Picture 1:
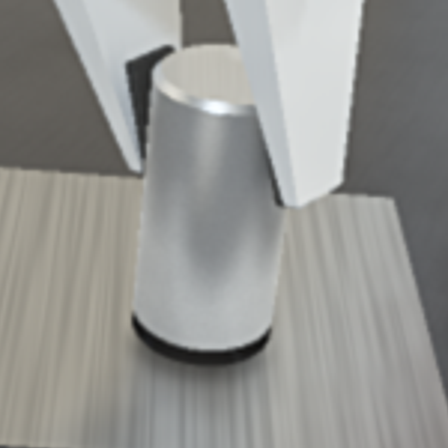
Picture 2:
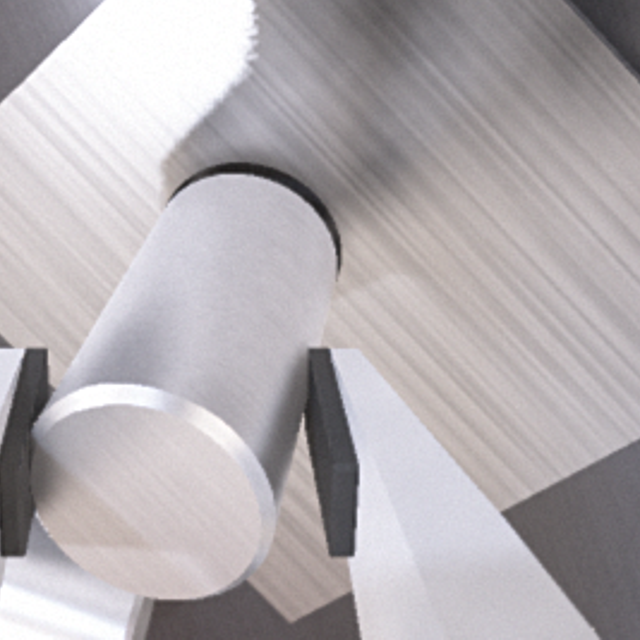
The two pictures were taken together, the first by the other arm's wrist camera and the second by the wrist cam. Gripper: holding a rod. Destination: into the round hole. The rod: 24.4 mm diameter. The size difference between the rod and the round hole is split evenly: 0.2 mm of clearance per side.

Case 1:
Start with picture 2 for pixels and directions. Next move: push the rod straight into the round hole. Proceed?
Yes. It's lined up and straight, so guide it straight in.

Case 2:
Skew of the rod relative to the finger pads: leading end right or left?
Right
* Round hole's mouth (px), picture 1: [201, 324]
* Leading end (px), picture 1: [202, 313]
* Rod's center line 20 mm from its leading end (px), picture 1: [213, 215]
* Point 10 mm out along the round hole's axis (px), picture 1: [206, 276]
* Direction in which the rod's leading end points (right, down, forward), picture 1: [-0.08, 0.87, 0.49]
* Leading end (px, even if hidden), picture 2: [245, 254]
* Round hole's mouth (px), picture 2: [248, 246]
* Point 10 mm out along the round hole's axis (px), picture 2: [233, 285]
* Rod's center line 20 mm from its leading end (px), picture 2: [209, 340]
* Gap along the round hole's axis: 2.3 mm
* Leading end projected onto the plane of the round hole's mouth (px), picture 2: [248, 245]
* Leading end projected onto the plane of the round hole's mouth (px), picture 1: [201, 324]
